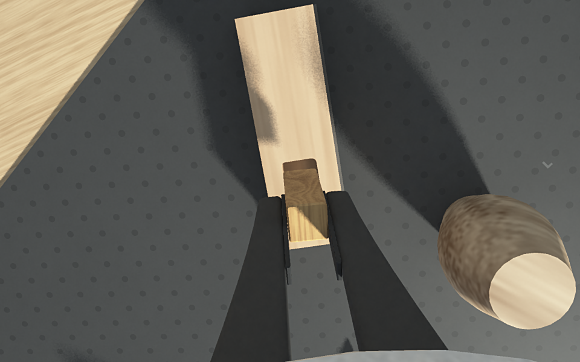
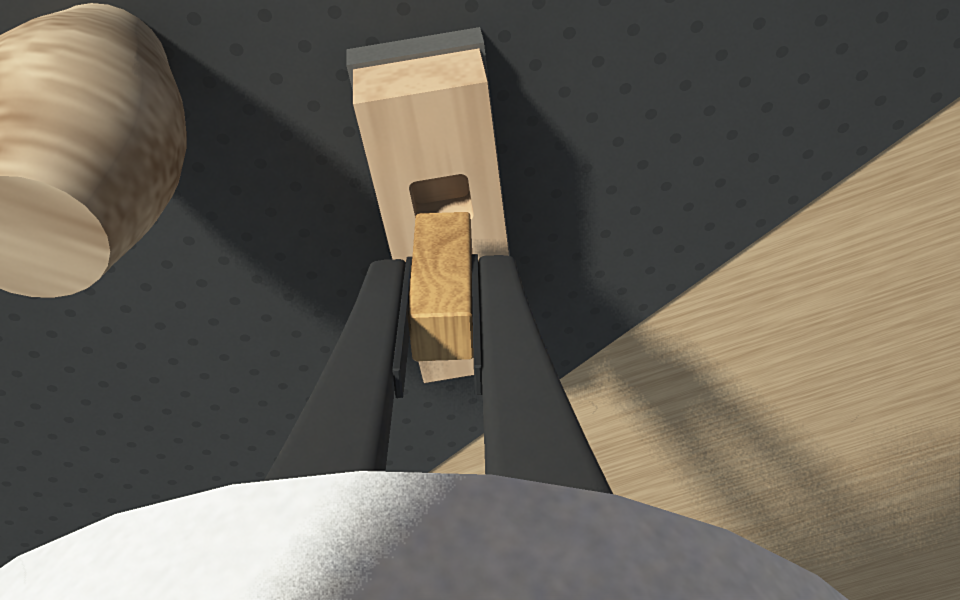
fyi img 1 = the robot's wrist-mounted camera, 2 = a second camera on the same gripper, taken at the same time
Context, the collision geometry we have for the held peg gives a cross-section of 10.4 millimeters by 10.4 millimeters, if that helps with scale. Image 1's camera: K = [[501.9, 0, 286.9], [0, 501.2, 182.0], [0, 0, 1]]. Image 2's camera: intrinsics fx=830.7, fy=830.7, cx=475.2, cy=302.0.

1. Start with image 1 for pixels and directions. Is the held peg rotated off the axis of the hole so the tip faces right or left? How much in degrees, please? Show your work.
Tip at [300, 185]
30 mm back along its center line: [307, 222]
If it were straight, that would be at [296, 215]
The difference has a component of 11.7 px right
At about 3.93 px/mm, that's 11.7 / 3.93 = 3.0 mm
Its rear end leans asin(3.0 / 30) = 6° that way, so its tip points left
Answer: left, 6°

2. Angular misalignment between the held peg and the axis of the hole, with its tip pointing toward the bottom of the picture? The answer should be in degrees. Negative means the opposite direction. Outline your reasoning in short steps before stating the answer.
Tip at [300, 185]
30 mm back along its center line: [307, 222]
If it were straight, that would be at [296, 215]
The difference has a component of 7.8 px toward the bottom of the picture
At about 3.73 px/mm, that's 7.8 / 3.73 = 2.1 mm
Its rear end leans asin(2.1 / 30) = 4° that way, so its tip points toward the top of the picture
Answer: -4

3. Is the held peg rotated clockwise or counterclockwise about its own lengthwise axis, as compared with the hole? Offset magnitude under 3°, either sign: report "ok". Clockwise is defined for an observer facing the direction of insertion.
clockwise

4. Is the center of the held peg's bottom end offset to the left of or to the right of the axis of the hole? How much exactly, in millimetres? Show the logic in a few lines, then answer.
Tip at [300, 185], hole at [301, 177]
Gap along the axis ≈ 10.3 mm
Pushed straight in, it lands at [302, 177]
Its miss has a component of 1.0 px right
Scale that way ≈ 3.01 px/mm
Offset = 1.0 / 3.01 = 0.3 mm
Answer: right, 0.3 mm
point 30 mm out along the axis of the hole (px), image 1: [296, 203]
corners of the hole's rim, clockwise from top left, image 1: [280, 163], [315, 157], [321, 191], [286, 197]
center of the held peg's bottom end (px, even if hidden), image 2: [444, 234]
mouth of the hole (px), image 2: [441, 201]
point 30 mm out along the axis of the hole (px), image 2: [455, 304]
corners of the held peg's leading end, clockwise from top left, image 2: [417, 214], [468, 212], [470, 253], [421, 255]
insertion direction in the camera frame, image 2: [-0.11, -0.68, 0.72]
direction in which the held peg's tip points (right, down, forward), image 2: [-0.01, -0.63, 0.78]
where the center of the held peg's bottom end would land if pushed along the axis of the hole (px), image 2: [440, 202]

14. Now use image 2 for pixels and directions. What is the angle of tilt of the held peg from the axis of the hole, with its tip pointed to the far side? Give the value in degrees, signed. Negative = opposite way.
5

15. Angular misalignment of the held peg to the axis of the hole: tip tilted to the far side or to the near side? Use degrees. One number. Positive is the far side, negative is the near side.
5

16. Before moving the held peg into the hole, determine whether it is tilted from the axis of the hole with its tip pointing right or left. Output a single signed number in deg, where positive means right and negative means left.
5

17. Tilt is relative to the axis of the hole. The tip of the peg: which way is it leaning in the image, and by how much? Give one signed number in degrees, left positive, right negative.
-5°
